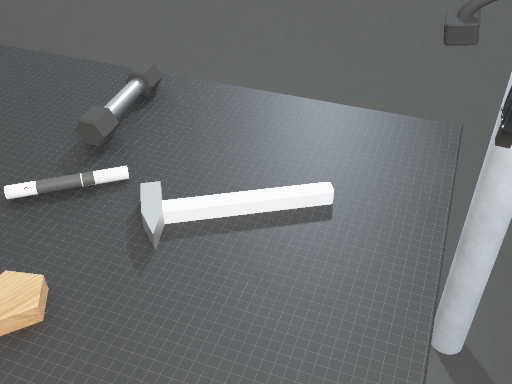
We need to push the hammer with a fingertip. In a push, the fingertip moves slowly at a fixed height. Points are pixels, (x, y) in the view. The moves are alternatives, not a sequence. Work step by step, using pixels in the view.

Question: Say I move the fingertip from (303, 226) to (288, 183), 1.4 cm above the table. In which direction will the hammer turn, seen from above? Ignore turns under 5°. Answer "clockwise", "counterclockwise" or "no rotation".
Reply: Center of mass: (165, 208)
Looking along the push, its line passes 14.3 cm right of the center of mass.
Pushing on the right turns it counterclockwise.
Answer: counterclockwise

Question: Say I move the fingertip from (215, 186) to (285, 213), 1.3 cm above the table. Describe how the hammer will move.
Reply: Center of mass: (165, 208)
Looking along the push, its line passes 6.0 cm left of the center of mass.
Pushing on the left turns it clockwise.
Answer: It slides, and turns clockwise by about 20° (seen from above).

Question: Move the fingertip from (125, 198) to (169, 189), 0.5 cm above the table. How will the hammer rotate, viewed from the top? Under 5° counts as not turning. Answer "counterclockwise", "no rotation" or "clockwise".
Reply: Center of mass: (165, 208)
Looking along the push, its line passes 3.9 cm left of the center of mass.
Pushing on the left turns it clockwise.
Answer: clockwise

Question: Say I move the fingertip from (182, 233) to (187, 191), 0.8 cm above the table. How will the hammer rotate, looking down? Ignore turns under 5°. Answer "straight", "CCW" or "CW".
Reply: Center of mass: (165, 208)
Looking along the push, its line passes 2.2 cm right of the center of mass.
Pushing on the right turns it counterclockwise.
Answer: CCW

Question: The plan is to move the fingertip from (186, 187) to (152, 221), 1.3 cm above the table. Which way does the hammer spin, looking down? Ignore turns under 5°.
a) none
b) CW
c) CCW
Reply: Center of mass: (165, 208)
Looking along the push, its line passes 0.2 cm left of the center of mass.
The fingertip meets that side 37° from head-on, so it slides along it, and the force ends up left of the center of mass.
That turns it clockwise.
Answer: b

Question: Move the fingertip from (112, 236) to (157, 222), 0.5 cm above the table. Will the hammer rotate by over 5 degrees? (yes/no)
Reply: Center of mass: (165, 208)
Looking along the push, its line passes 1.2 cm right of the center of mass.
Pushing on the right turns it counterclockwise.
Answer: yes
